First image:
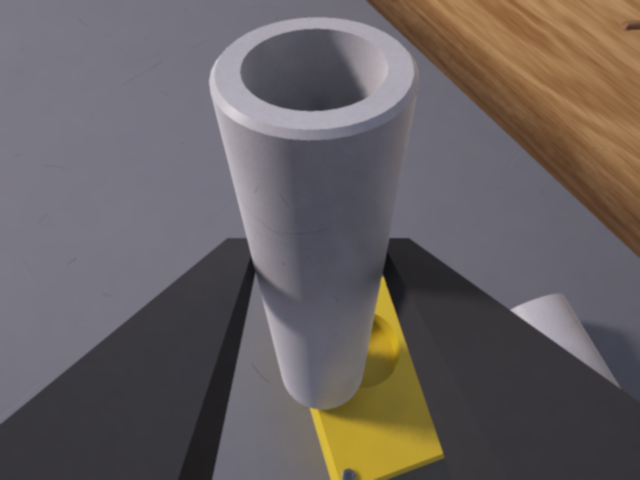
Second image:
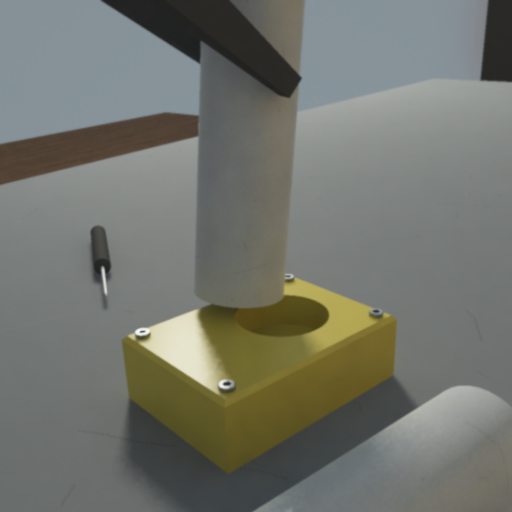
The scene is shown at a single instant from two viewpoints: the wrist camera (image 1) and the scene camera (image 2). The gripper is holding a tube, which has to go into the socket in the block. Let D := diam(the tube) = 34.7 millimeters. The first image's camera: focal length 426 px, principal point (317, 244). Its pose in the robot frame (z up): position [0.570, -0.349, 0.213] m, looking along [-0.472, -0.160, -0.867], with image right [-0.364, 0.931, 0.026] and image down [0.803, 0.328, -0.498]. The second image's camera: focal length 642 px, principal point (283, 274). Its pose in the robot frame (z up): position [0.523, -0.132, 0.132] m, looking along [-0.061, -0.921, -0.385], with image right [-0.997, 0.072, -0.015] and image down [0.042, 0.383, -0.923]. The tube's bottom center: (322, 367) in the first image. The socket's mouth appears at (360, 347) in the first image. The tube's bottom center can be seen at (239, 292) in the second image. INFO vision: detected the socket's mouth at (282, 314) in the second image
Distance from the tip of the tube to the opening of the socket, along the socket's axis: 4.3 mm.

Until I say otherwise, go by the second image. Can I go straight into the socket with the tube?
Not yet. Swing the tube's back end 5° to the left and 5° toward the viewer, pivoting on its bottom. Move the tube 16 mm to the right and 12 mm toward the viewer. Then guide it straight in.
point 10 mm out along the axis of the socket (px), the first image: (363, 340)
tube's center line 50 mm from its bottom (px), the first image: (320, 312)
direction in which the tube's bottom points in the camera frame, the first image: [0.02, 0.59, 0.80]
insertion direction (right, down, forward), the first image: [-0.03, 0.50, 0.87]
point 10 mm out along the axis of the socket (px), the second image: (281, 289)
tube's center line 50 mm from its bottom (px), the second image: (245, 162)
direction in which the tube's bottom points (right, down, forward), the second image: [-0.07, 0.95, 0.30]
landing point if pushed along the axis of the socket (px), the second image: (239, 302)
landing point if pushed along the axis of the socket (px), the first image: (321, 369)
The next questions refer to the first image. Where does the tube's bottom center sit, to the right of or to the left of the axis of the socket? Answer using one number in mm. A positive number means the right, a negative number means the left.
-13
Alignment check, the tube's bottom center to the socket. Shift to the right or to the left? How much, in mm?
right, 13 mm
